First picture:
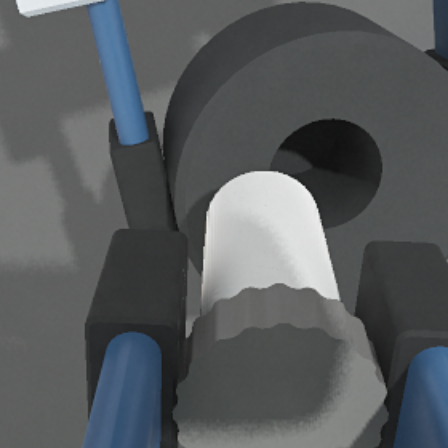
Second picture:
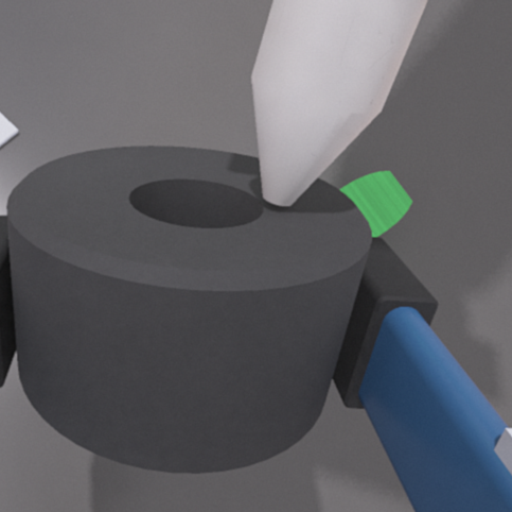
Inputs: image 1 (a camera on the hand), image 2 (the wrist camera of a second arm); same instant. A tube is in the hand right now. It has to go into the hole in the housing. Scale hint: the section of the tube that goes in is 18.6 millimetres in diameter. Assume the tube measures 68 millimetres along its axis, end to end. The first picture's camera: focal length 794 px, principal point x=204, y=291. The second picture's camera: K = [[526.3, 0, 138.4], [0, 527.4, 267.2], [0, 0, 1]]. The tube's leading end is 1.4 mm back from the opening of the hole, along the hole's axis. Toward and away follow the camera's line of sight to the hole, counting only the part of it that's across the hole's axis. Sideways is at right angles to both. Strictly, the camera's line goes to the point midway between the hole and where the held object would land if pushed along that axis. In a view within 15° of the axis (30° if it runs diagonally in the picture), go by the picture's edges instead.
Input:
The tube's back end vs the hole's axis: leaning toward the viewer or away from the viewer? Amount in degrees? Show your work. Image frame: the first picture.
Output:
Tip at x=259, y=187
50 mm back along its center line: x=272, y=329
If it were straight, that would be at x=328, y=329
The difference has a component of 25.5 px toward the viewer
At about 6.56 px/mm, that's 25.5 / 6.56 = 3.9 mm
Its back end leans asin(3.9 / 50) = 4° that way, so its tip points away from the viewer
So: toward, 4°
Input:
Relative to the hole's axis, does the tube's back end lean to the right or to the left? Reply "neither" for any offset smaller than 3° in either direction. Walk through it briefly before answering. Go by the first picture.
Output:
Tip at x=259, y=187
50 mm back along its center line: x=272, y=329
If it were straight, that would be at x=328, y=329
The difference has a component of 47.3 px to the left
At about 7.84 px/mm, that's 47.3 / 7.84 = 6.0 mm
Its back end leans asin(6.0 / 50) = 7° that way, so its tip points to the right
So: left
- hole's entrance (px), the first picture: x=325, y=175
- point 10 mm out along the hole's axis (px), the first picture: x=339, y=196
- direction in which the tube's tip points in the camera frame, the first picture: [0.03, -0.48, 0.88]
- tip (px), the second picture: x=277, y=199
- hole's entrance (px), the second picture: x=195, y=201
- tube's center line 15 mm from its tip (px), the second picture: x=310, y=104
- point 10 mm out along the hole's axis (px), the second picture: x=202, y=139
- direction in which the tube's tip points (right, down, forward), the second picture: [-0.19, 0.85, 0.49]
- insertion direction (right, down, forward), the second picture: [-0.05, 0.88, 0.47]
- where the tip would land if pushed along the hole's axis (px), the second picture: x=275, y=208
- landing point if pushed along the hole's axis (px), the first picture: x=257, y=184
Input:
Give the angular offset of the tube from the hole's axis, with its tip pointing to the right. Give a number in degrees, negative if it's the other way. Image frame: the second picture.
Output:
-8
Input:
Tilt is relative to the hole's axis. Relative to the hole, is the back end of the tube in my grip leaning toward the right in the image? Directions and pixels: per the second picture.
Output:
Yes
